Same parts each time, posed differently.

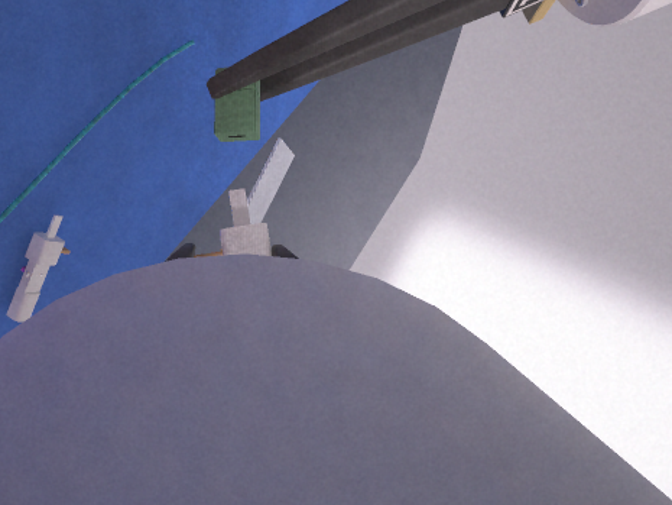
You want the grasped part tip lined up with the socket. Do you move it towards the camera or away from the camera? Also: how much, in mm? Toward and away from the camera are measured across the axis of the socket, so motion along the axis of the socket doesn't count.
away, 1.1 mm
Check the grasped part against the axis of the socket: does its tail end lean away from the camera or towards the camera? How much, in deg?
towards, 2 degrees
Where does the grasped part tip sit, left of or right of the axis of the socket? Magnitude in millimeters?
0.0 mm

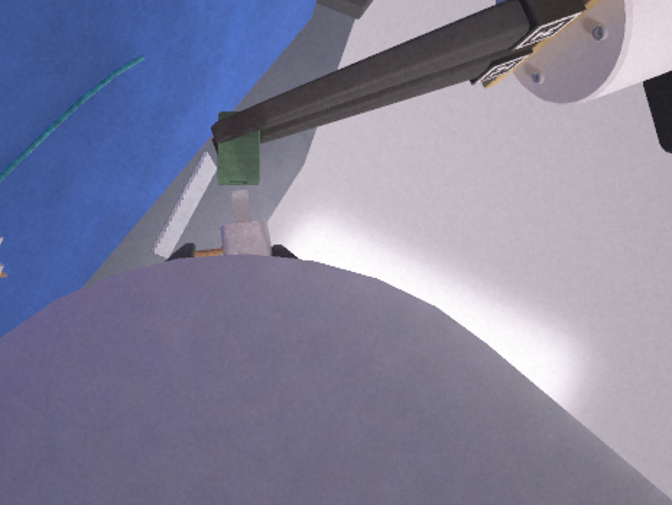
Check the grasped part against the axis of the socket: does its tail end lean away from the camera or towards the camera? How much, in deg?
towards, 9 degrees
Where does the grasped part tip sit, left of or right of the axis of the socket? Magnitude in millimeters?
right, 0.4 mm

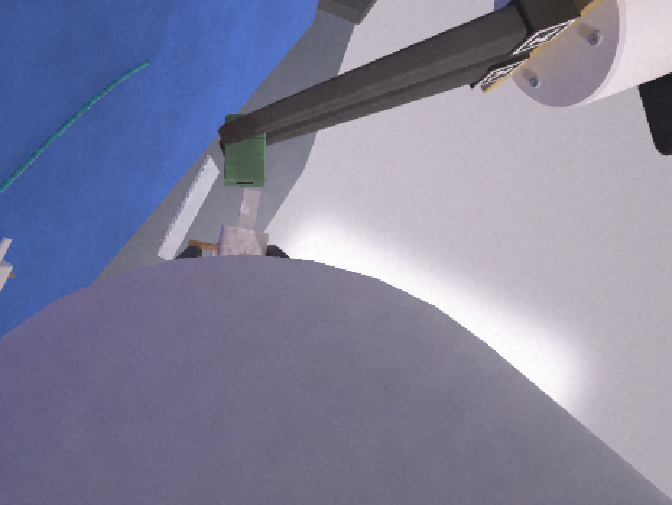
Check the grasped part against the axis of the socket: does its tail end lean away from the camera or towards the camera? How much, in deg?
away, 5 degrees
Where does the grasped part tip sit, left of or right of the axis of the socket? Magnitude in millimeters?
right, 2.8 mm

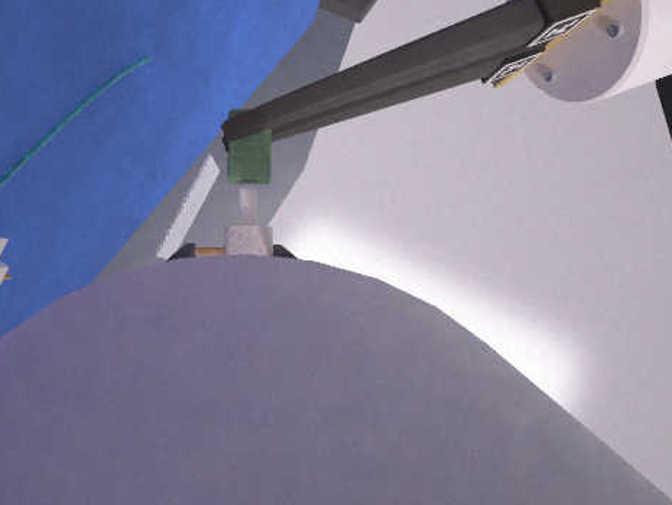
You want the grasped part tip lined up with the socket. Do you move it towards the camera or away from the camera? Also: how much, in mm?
0.0 mm
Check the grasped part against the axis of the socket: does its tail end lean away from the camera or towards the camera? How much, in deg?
0 degrees
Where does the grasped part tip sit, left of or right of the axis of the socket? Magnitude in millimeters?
0.0 mm

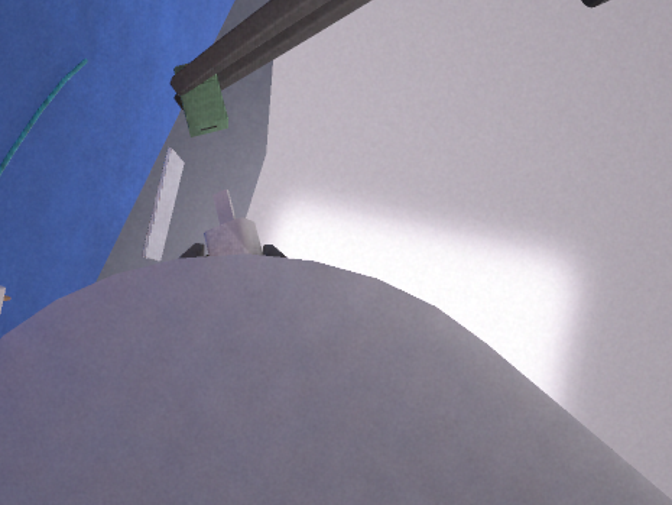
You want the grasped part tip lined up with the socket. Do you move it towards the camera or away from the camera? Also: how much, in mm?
away, 2.4 mm
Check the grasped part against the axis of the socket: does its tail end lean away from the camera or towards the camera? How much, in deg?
towards, 10 degrees
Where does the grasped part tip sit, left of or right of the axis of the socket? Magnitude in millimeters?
left, 1.8 mm

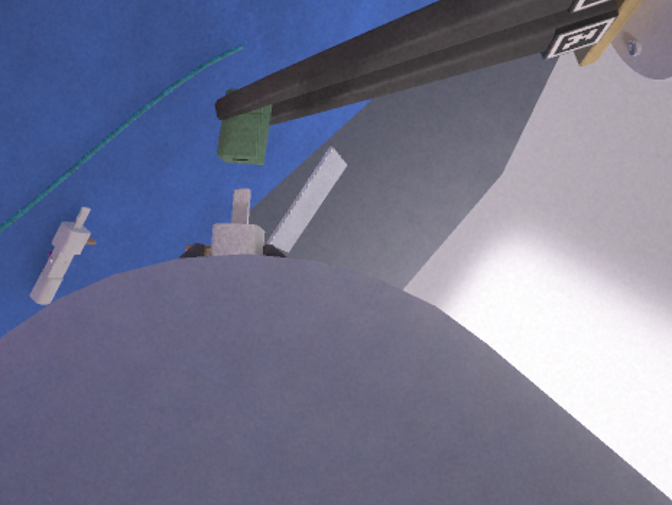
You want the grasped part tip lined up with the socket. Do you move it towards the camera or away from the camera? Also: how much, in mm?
towards, 0.5 mm
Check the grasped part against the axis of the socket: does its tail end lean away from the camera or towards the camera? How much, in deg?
towards, 6 degrees
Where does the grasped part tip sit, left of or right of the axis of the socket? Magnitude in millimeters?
right, 2.3 mm

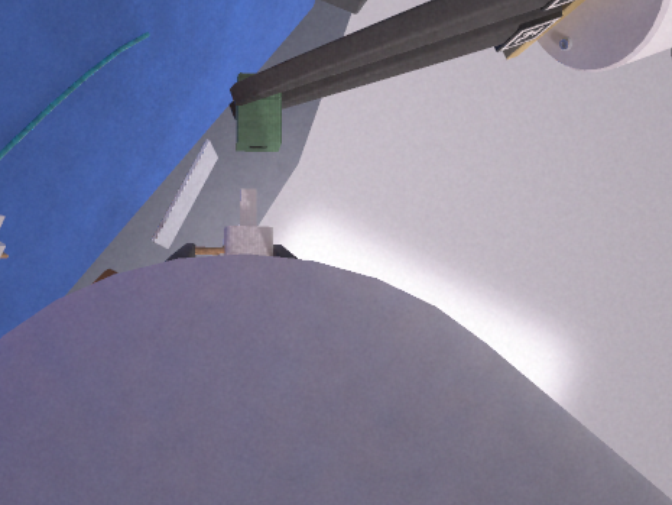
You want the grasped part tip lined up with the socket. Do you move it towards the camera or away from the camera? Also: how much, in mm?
towards, 7.2 mm
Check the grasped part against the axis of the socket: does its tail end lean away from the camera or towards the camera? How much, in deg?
0 degrees
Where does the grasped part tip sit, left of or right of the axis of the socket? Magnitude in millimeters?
left, 3.1 mm

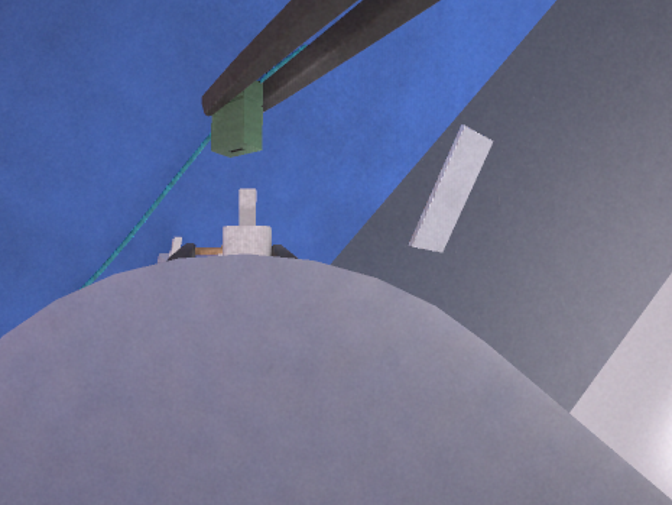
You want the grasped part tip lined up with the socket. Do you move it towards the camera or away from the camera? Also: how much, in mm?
towards, 6.6 mm
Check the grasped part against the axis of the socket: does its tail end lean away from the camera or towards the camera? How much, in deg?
0 degrees
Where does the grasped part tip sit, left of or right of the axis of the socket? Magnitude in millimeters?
right, 4.0 mm
